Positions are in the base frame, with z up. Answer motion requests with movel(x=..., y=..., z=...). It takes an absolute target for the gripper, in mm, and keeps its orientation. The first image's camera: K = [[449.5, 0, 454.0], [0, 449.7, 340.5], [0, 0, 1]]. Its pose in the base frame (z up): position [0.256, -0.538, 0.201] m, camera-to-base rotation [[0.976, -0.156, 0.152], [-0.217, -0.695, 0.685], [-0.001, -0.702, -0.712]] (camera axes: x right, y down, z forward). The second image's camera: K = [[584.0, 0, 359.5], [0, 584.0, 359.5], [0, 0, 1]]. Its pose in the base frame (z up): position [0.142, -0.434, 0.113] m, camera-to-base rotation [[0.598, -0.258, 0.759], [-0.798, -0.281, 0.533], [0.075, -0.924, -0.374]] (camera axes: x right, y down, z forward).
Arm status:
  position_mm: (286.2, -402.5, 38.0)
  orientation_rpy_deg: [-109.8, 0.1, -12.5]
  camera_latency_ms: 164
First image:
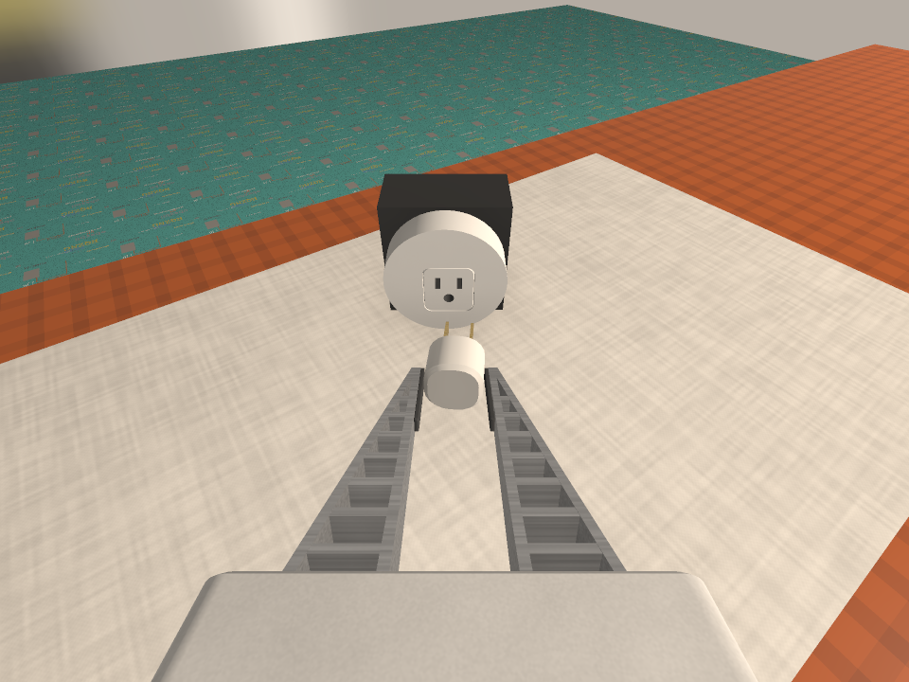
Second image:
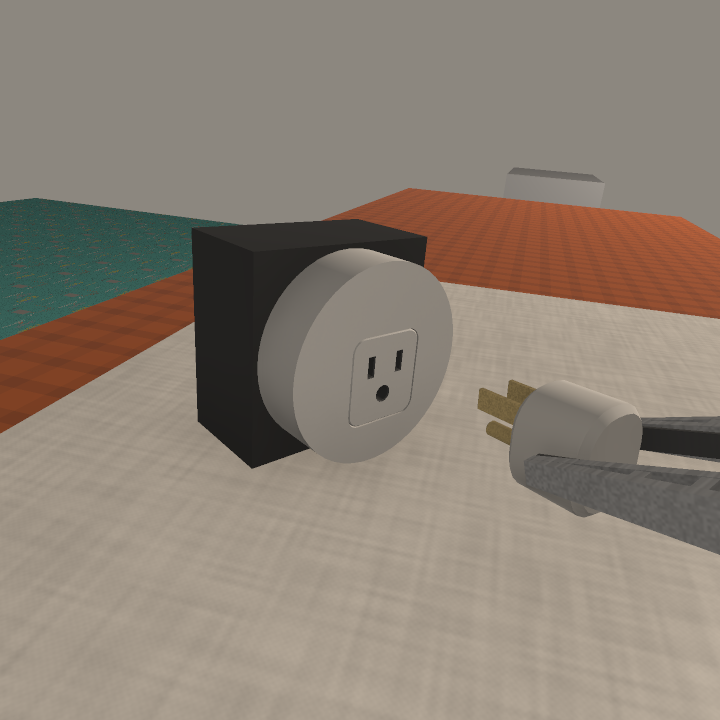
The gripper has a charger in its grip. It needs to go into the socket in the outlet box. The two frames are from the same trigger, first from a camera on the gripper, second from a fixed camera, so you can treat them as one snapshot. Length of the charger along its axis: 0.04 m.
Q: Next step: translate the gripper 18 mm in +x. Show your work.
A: Now at (286.2, -402.5, 38.0)
Move by (18.0, 0.0, 0.0)
x: 286.2 + 18.0 = 304.2
y: -402.5 + 0.0 = -402.5
z: 38.0 + 0.0 = 38.0
Answer: movel(x=304.2, y=-402.5, z=38.0)

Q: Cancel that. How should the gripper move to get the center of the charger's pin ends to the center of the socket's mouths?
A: movel(x=289.0, y=-361.5, z=34.1)
